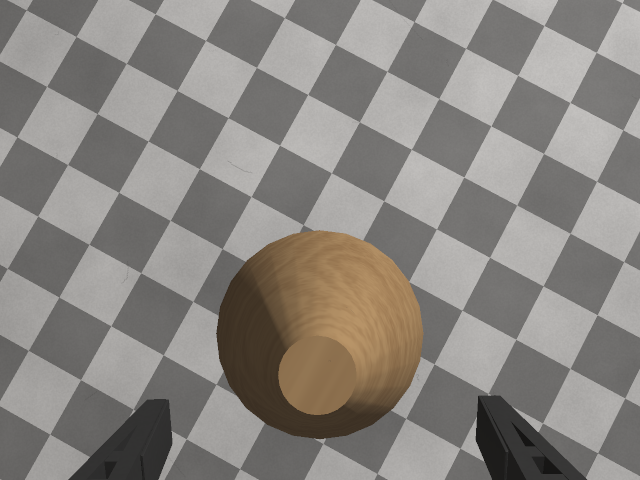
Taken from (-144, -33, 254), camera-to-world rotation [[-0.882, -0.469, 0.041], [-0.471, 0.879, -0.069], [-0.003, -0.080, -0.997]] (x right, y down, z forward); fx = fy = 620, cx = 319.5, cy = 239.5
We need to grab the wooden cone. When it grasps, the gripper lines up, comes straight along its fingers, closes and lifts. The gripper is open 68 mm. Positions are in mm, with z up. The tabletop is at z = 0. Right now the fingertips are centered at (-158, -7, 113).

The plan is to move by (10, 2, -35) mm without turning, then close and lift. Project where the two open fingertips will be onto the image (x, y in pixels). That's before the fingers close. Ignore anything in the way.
(166, 383) and (409, 380)

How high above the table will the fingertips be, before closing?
78 mm

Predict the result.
It's held firmly, and lifts cleanly.

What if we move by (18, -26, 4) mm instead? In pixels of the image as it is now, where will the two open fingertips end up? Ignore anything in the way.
(155, 278) and (464, 275)

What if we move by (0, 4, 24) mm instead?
(127, 470) and (498, 466)
